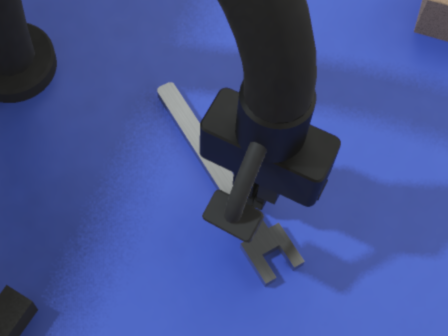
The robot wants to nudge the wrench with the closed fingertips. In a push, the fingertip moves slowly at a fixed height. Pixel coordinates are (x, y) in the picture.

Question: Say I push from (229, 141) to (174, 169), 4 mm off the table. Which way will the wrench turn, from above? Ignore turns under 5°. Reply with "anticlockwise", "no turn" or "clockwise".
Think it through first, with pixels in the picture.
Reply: In the picture, it goes mostly left.
The center of mass is at (226, 183).
The push's line passes above the center of mass.
Pushing left, above the center of mass, turns it counterclockwise.
Answer: anticlockwise
